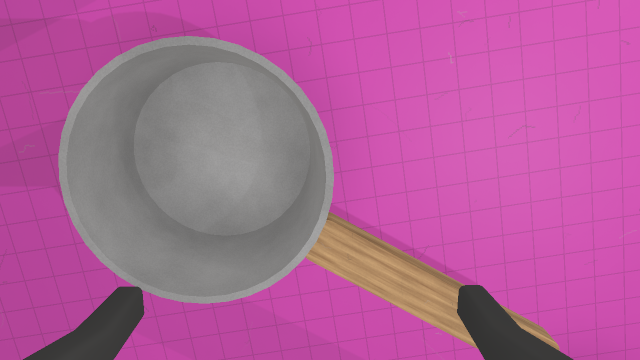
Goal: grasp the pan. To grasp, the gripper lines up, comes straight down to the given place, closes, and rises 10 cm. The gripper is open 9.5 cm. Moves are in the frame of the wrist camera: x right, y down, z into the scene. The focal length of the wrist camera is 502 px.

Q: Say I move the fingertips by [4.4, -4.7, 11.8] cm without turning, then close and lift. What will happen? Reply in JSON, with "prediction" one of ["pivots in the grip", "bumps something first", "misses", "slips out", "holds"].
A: {"prediction": "holds"}

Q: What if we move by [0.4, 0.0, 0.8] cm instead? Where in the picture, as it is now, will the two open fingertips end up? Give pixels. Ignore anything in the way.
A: [166, 296] and [464, 295]

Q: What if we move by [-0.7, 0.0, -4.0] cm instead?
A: [48, 345] and [474, 343]

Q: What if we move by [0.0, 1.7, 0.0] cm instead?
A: [142, 359] and [456, 357]

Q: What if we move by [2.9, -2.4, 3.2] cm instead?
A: [254, 214] and [513, 214]
